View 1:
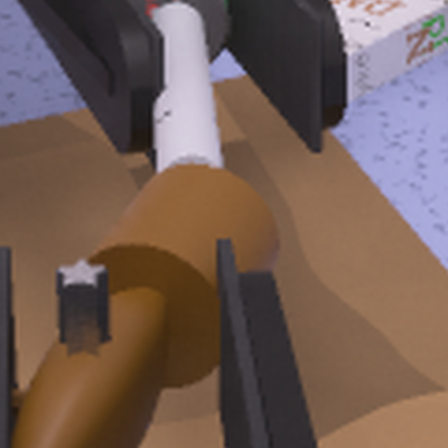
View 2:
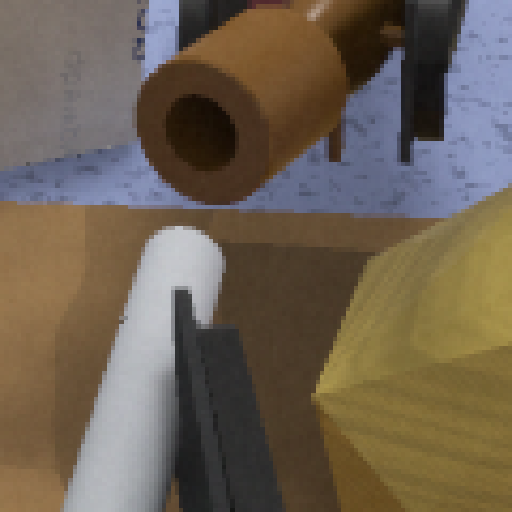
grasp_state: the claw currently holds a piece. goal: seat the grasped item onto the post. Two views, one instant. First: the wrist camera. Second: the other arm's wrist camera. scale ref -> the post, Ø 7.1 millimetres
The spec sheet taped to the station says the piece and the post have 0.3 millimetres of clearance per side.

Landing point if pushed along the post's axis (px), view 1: (198, 153)
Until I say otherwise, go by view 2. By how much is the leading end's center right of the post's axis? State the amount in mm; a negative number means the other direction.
-1.7
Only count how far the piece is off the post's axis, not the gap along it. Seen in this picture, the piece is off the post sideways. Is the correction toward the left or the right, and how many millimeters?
Toward the right, 1.7 mm
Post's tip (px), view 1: (191, 186)
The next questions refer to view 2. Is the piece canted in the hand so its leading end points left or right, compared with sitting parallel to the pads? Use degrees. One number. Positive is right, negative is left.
-23
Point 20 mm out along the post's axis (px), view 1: (200, 277)
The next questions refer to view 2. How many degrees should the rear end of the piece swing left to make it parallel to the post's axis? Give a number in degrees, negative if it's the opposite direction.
21
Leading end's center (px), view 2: (200, 133)
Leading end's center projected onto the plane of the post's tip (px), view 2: (173, 224)
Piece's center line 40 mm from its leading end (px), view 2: (381, 3)
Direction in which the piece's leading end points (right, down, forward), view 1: [0.38, -0.35, 0.85]
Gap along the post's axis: 17.6 mm
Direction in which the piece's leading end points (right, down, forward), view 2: [-0.56, 0.30, -0.77]
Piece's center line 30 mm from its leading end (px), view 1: (90, 404)
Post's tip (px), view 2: (182, 263)
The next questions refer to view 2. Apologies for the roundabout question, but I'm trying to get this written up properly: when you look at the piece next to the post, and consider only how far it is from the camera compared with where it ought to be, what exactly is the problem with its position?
It's too close to the camera
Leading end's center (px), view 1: (206, 230)
